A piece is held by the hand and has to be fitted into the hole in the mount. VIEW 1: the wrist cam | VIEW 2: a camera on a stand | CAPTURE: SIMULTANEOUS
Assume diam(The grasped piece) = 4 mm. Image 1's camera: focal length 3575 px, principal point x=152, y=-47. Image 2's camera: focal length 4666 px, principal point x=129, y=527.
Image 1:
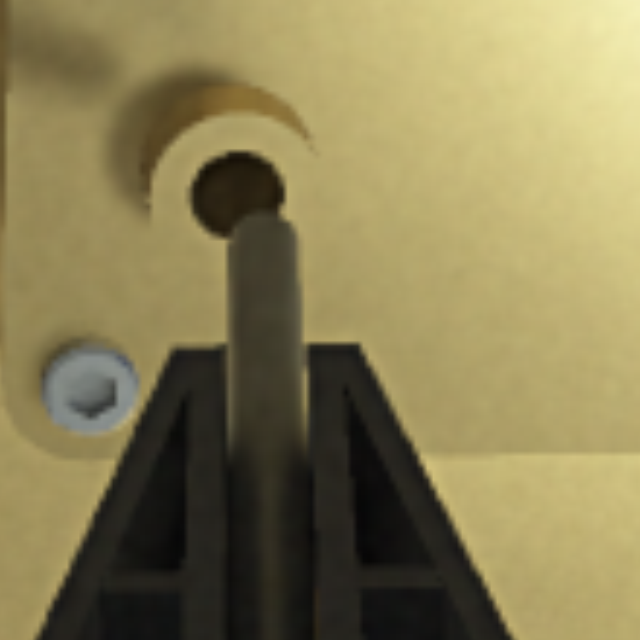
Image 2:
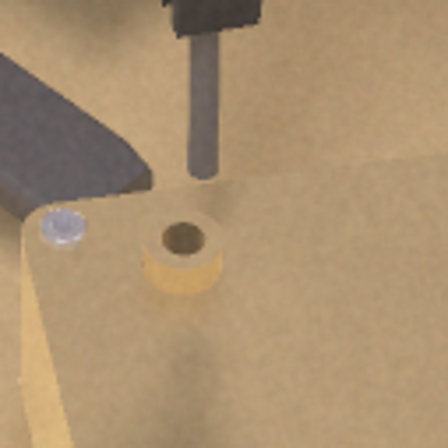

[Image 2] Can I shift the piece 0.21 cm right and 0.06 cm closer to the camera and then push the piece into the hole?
No. That move goes the wrong way. Tilt the piece's back end 7 degrees closer to the camera, pivoting on its tip. Shift the piece 0.21 cm left and 0.06 cm closer to the camera. Then push it straight in.
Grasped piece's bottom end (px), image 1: x=263, y=245
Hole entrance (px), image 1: x=237, y=195
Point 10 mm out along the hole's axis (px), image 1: x=258, y=261
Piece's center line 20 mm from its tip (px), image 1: x=267, y=398
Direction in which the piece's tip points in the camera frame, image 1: [0.02, -0.31, 0.95]
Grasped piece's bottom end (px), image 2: x=203, y=169
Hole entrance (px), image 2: x=183, y=239
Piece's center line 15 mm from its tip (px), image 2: x=204, y=78
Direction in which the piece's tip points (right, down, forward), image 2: [0.00, 0.71, 0.71]
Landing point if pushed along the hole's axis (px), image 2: x=199, y=236
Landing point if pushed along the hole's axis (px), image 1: x=236, y=162

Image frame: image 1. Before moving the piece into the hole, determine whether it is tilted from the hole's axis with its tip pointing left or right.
Right
